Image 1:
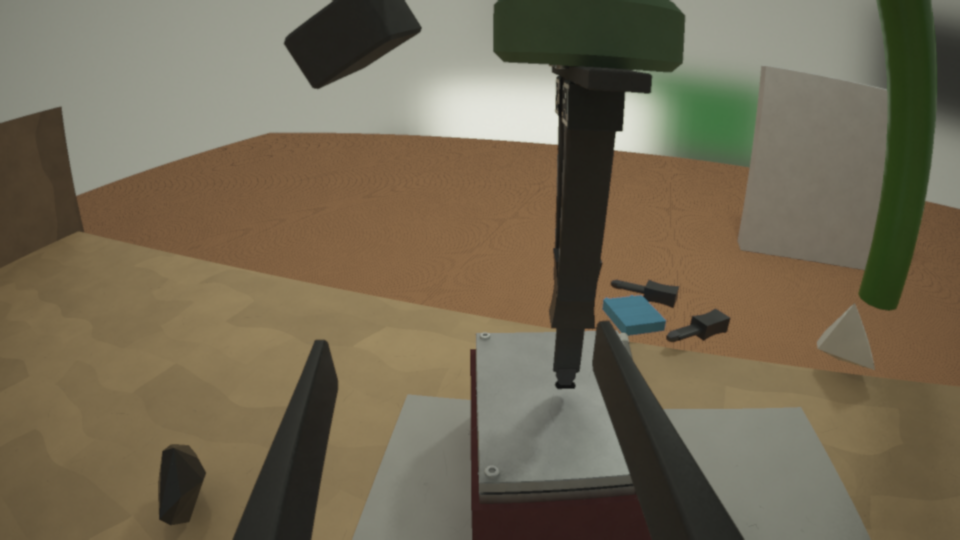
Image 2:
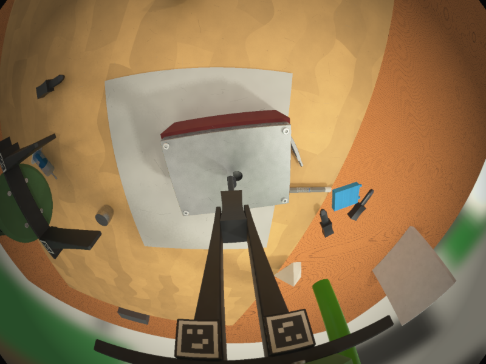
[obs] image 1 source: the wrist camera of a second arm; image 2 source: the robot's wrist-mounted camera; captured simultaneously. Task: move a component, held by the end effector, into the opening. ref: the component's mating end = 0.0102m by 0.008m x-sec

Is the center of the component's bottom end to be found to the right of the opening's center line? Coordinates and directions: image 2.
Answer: no
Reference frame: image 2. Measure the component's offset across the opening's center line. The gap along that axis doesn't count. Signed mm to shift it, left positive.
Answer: -6 mm
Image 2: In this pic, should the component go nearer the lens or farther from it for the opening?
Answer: Farther
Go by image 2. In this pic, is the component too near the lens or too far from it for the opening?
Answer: Too near
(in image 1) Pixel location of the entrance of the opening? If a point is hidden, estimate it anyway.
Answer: [565, 385]
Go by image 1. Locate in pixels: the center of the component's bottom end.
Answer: [564, 382]
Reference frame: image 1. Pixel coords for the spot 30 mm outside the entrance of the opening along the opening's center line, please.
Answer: [570, 336]
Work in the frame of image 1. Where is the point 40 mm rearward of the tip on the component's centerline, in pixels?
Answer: [572, 313]
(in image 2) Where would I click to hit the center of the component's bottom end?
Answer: [230, 178]
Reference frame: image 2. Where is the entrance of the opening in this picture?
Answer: [236, 176]
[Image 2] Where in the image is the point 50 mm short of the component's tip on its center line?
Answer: [232, 212]
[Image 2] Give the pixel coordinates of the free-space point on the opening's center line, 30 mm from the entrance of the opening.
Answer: [239, 193]
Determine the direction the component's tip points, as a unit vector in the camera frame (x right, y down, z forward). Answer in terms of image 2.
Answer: [-0.09, -0.50, 0.86]
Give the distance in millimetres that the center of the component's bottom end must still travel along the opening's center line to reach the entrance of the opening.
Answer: 6 mm
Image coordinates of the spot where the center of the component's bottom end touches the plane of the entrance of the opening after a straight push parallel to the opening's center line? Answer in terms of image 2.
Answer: [230, 175]
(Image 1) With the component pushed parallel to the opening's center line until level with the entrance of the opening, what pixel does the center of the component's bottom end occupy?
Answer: [563, 392]
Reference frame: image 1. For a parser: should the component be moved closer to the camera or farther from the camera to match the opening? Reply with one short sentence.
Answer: It should be moved farther from the camera.
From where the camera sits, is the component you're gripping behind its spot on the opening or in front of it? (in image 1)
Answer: In front
